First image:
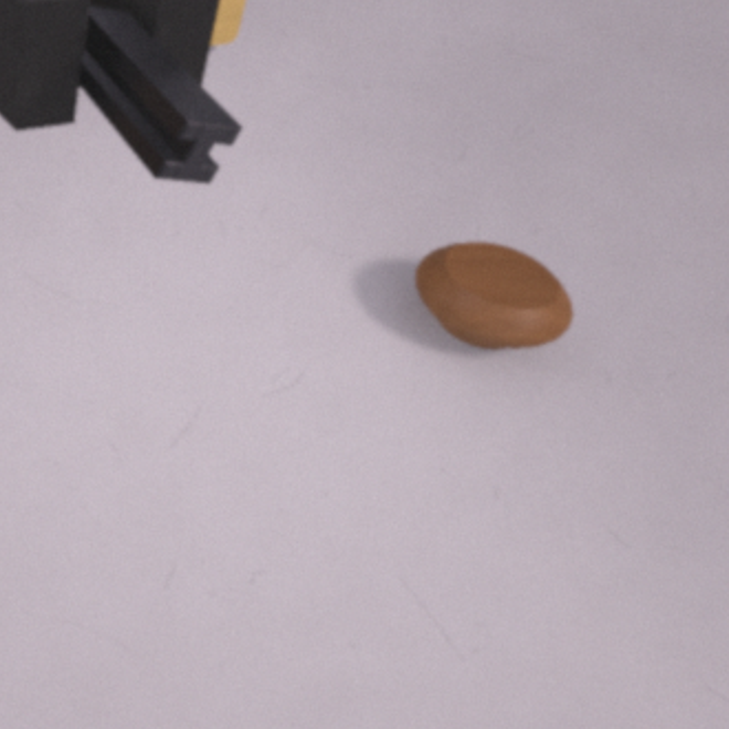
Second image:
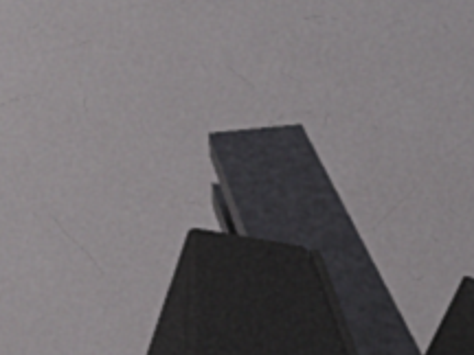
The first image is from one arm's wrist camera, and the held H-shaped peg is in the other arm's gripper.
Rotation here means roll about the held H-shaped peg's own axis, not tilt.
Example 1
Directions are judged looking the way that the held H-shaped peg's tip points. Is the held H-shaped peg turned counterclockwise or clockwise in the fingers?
counterclockwise

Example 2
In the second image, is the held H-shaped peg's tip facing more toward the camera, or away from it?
away

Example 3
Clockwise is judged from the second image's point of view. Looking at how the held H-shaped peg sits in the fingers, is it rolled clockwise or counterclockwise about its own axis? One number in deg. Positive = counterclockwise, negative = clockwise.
16.8

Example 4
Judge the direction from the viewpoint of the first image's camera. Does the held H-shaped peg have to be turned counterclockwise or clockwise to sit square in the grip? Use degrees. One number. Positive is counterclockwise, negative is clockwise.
16.8

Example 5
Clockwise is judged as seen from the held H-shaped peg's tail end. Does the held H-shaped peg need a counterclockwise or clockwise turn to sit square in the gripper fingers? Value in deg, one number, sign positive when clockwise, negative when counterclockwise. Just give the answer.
16.8
